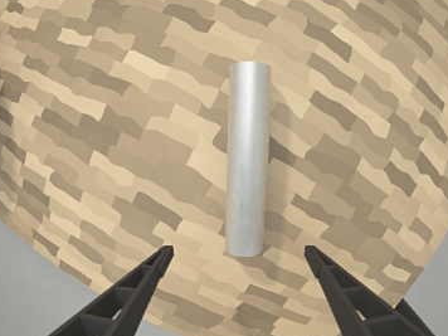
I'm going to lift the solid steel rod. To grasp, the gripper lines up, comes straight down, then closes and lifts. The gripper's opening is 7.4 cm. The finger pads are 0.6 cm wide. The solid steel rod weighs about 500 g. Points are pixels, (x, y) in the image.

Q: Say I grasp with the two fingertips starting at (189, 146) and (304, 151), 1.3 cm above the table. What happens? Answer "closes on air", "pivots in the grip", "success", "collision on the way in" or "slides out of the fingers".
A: success
